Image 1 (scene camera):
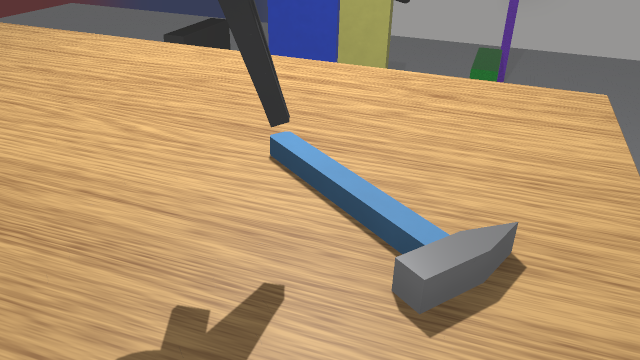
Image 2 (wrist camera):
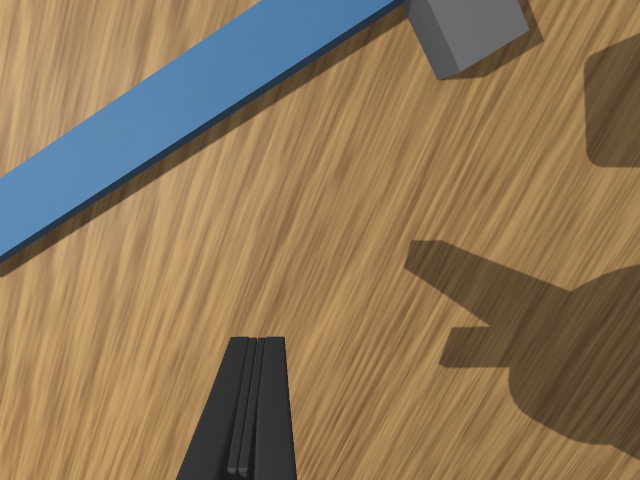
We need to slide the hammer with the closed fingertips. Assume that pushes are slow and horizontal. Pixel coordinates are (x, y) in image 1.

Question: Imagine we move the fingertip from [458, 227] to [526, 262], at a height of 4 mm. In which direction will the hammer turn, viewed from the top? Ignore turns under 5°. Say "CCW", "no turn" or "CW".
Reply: CW
